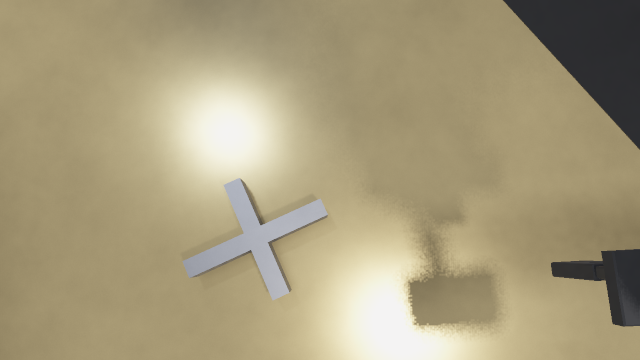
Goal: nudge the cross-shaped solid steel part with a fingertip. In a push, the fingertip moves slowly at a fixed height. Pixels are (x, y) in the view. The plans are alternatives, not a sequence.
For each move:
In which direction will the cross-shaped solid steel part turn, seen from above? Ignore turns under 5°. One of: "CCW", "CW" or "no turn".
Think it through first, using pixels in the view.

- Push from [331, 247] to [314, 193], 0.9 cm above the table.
Center of mass: [258, 238]
Looking along the push, its line passes 5.5 cm right of the center of mass.
Pushing on the right turns it counterclockwise.
Answer: CCW

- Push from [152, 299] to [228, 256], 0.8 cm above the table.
Center of mass: [258, 238]
The line of the push goes through the center of mass.
That leaves almost no lever to turn it.
Answer: no turn
